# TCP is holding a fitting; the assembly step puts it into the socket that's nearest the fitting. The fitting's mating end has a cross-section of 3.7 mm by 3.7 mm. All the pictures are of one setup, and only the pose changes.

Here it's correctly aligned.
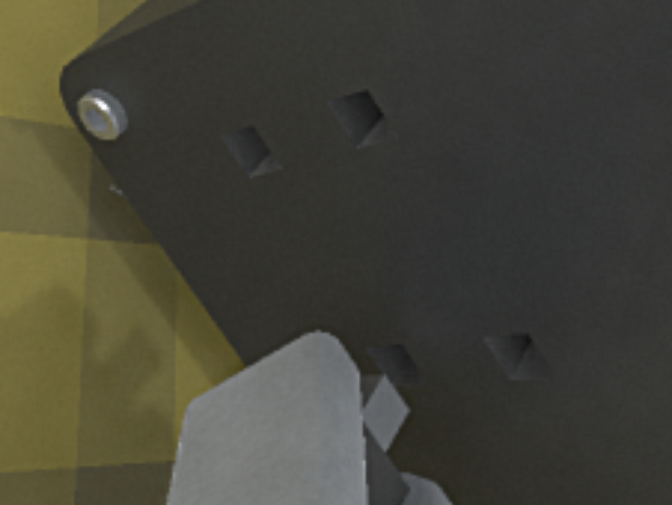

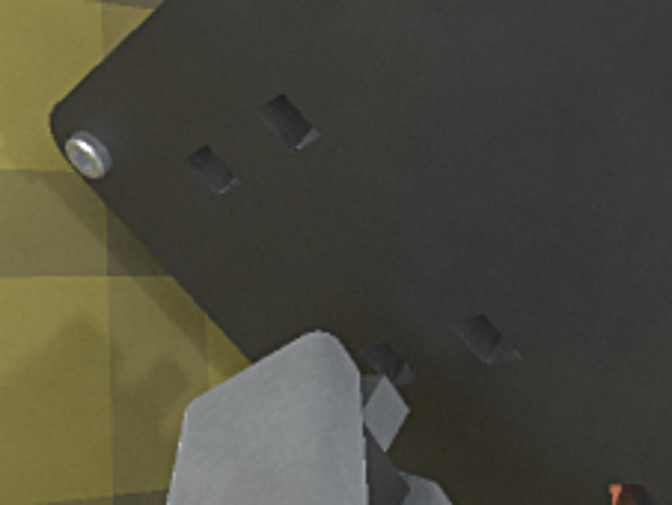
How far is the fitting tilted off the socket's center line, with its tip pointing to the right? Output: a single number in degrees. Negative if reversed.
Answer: -1
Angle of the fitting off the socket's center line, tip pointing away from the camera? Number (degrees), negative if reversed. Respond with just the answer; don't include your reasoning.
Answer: 4
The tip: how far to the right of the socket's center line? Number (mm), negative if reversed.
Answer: 1
